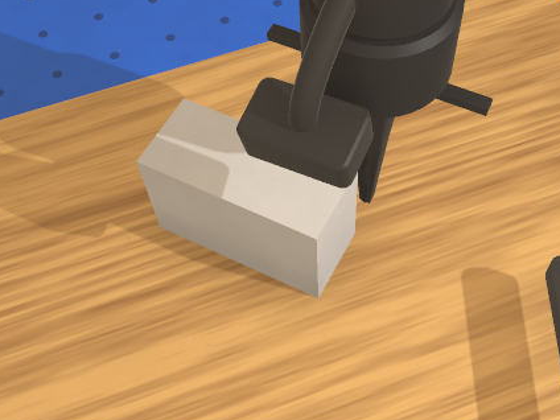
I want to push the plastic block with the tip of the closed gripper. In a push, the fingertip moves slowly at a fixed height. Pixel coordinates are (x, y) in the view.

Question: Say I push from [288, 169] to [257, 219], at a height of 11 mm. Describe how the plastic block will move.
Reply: It slides along with almost no turn.
